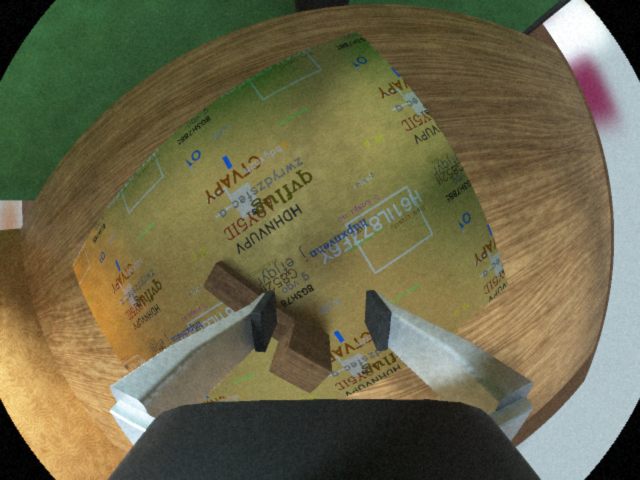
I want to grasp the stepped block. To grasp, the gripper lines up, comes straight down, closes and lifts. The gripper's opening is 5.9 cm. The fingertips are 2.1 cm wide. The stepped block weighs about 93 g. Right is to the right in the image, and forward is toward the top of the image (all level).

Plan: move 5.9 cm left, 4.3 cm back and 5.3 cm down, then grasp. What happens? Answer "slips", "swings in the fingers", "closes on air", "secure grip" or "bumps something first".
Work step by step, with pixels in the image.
Open fingertips: [231, 324] and [289, 327]
Their height above the table: 3.8 cm
Way in: a finger hits the stepped block at [291, 349].
Answer: bumps something first

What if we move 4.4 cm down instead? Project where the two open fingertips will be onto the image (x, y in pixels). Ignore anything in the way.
[285, 288] and [355, 287]

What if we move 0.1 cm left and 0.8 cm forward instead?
[273, 296] and [364, 295]

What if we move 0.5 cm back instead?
[276, 314] and [364, 313]

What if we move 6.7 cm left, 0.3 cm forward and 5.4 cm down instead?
[219, 279] and [279, 281]
